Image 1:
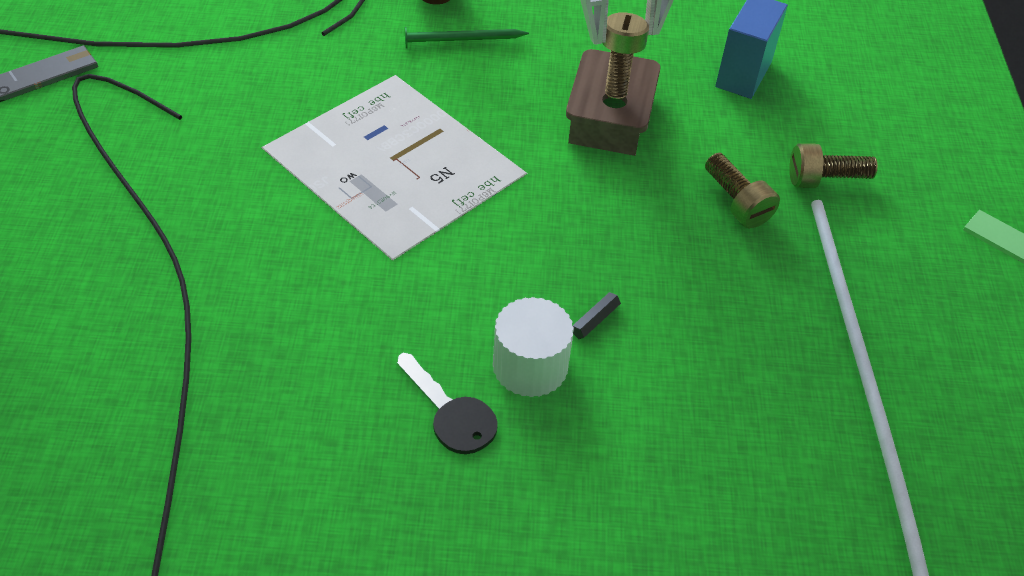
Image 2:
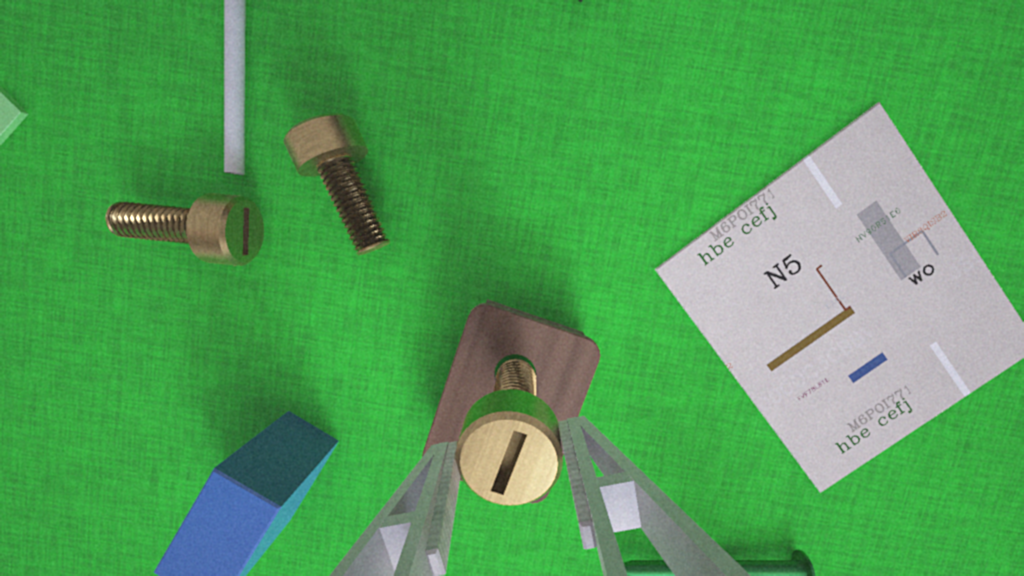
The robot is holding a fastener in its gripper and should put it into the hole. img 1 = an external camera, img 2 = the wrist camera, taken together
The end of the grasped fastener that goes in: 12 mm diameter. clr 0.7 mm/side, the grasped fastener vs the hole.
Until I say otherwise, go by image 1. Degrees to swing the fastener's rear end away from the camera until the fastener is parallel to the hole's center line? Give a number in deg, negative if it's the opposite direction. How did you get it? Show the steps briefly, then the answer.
If it were straight, the fastener would be seen about 51° from end-on
It's seen about 58° from end-on
Its rear end leans 58 - 51 = 7° away from the camera, so its tip points towards the camera
Answer: -7
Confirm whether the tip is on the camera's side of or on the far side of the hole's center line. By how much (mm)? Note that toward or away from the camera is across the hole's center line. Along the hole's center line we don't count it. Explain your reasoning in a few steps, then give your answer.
Image 1: tip at (615, 93), hole at (614, 100)
Image 2: tip at (516, 376), hole at (515, 374)
Let g be the gap along the axis, d the offset away from image 1's camera, and s the offset to the right in image 1
s ≈ 0.0 mm
In image 1 it looks 3.5 mm out along the axis: 0.77 g + 0.63 d = 3.5
In image 2 it looks 0.6 mm out along the axis: 0.32 g + 0.92 d - 0.23 s = 0.6
Solving: g = 5.6 mm, d = -1.3 mm
Answer: 1.3 mm to the camera's side
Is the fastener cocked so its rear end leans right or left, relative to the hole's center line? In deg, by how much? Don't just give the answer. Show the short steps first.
Tip at (615, 93)
30 mm back along its center line: (623, 42)
If it were straight, that would be at (623, 46)
The difference has a component of 0.0 px left
At about 1.99 px/mm, that's 0.0 / 1.99 = 0.0 mm
Its rear end leans asin(0.0 / 30) = 0° that way
Answer: 0°
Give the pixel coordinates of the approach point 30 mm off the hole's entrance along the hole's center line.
(621, 53)
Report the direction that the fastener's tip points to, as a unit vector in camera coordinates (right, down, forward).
[-0.07, 0.74, 0.67]
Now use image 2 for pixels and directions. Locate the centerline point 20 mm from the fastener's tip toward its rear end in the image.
(513, 410)
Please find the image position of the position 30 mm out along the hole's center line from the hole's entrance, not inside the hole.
(514, 413)
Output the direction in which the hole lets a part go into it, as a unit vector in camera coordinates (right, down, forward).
[0.02, -0.12, 0.99]
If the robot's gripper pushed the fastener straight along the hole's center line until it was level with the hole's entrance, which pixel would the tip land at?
(516, 370)
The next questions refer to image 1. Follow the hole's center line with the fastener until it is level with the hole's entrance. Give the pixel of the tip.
(614, 101)
